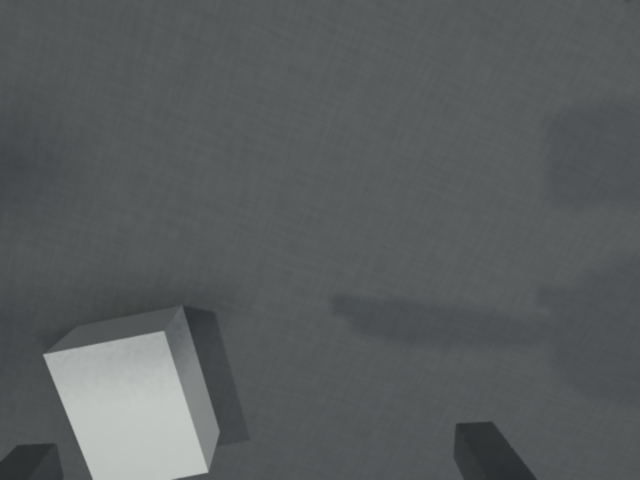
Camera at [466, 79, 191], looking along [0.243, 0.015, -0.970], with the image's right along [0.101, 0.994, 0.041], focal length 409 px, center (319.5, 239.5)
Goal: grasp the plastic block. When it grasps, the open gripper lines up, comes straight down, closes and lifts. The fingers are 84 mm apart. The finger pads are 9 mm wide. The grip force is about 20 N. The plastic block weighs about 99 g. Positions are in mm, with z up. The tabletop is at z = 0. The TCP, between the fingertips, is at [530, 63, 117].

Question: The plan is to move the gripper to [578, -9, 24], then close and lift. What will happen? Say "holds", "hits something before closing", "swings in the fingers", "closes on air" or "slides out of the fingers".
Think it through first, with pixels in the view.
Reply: Open fingertips: [45, 411] and [230, 402]
Their height above the table: 24 mm
Way in: clear.
The fingers overlap it by 4 mm from their tips.
Width at the pads: 54 mm
Once gripped, the pads press on it about 10° from head-on.
Weight: about 99 g
Center of mass: [141, 397], 2 mm horizontally from the middle of where it's gripped
The pads can hold that.
Answer: holds

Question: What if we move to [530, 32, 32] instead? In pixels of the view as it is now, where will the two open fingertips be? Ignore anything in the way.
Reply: [102, 312] and [307, 304]

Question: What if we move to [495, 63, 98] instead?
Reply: [67, 274] and [423, 261]
